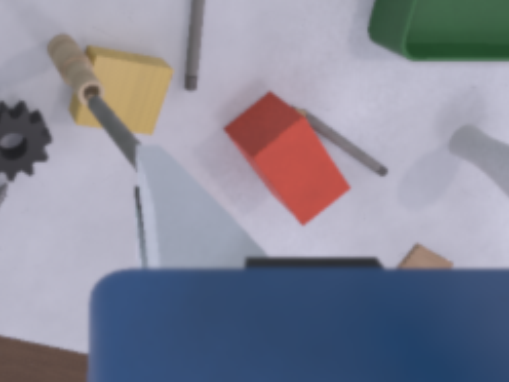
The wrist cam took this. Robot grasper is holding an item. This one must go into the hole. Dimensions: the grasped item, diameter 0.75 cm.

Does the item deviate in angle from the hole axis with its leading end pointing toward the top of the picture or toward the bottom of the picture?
Down
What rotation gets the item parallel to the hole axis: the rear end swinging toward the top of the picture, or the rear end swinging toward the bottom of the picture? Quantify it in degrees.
Down, 5 deg
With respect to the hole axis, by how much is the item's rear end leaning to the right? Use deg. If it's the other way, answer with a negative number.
0
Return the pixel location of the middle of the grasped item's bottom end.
[87, 94]
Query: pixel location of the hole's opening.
[91, 93]
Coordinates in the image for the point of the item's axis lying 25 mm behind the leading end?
[104, 114]
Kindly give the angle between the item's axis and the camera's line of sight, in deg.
26 deg
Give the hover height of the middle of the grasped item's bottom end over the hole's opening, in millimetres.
4.4 mm
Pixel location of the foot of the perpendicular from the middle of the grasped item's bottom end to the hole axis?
[94, 97]
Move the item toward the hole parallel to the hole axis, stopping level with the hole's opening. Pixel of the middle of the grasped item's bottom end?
[85, 90]
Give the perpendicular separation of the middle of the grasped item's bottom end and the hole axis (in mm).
3.7 mm
